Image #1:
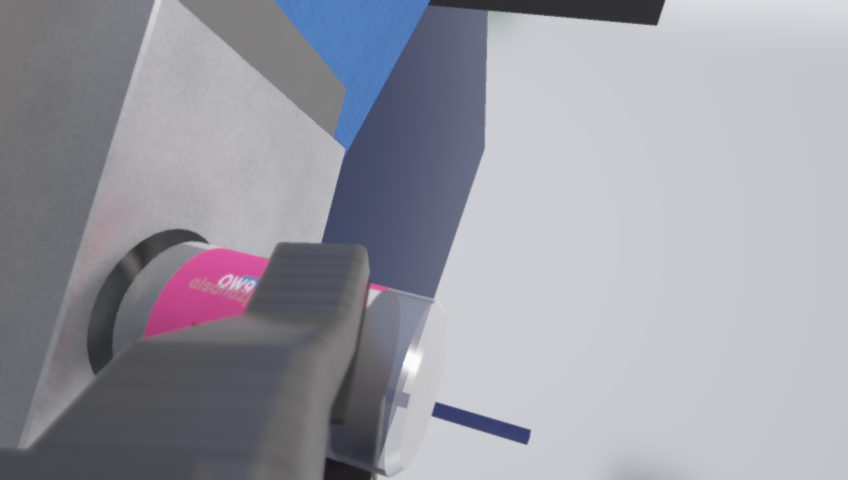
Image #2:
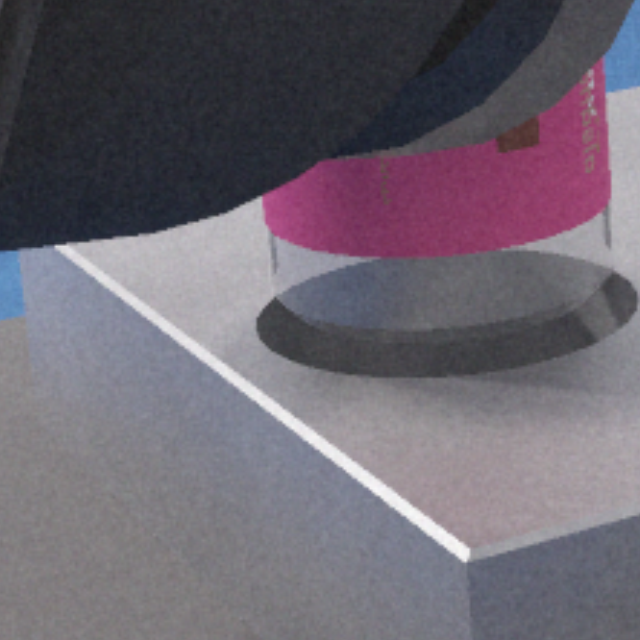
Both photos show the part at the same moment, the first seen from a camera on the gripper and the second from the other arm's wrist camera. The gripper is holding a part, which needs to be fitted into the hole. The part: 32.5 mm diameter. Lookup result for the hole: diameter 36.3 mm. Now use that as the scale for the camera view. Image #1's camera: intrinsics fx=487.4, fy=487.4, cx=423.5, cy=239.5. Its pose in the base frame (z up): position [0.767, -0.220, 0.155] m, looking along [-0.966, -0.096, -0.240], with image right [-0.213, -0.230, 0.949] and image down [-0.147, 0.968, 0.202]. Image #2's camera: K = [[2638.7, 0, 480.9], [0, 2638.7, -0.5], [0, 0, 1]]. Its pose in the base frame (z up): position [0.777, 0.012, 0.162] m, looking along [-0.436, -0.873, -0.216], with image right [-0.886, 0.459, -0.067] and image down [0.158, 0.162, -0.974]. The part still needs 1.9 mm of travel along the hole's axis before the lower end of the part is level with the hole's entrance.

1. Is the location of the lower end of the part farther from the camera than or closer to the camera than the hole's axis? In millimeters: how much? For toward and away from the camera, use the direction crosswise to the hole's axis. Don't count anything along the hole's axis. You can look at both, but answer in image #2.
0.2 mm closer

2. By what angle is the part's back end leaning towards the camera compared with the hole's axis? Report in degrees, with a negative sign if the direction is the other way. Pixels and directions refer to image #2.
0

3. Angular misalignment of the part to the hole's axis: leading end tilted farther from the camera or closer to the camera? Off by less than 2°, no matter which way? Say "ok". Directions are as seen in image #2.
ok
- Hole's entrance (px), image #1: (165, 311)
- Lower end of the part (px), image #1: (171, 313)
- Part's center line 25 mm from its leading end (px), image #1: (273, 343)
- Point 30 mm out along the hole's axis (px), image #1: (288, 346)
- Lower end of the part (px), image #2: (444, 290)
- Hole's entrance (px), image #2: (447, 308)
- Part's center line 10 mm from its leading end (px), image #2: (436, 188)
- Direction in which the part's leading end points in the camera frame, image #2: [0.07, 0.97, 0.22]
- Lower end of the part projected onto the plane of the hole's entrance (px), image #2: (445, 309)
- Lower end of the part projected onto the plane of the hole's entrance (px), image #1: (164, 311)
